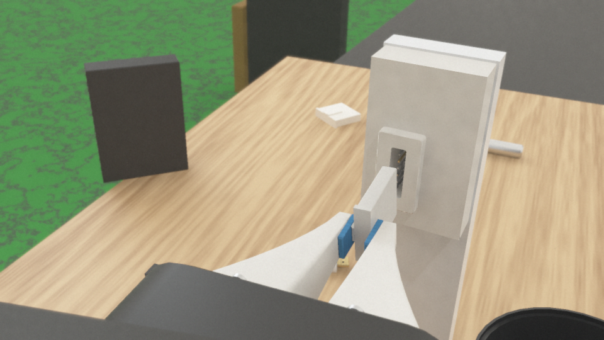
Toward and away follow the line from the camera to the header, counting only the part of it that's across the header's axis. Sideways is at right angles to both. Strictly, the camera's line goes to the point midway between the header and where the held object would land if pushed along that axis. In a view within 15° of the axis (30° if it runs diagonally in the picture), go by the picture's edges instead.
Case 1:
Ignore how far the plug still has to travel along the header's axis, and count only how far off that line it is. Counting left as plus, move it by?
1.9 mm

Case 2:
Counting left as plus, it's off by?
-1.9 mm

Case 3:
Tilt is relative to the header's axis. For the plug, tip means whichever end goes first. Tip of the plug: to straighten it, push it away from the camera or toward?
Away

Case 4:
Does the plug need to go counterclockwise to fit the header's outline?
No

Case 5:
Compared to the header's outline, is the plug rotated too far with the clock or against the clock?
against

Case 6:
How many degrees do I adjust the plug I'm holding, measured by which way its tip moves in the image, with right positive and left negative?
4°
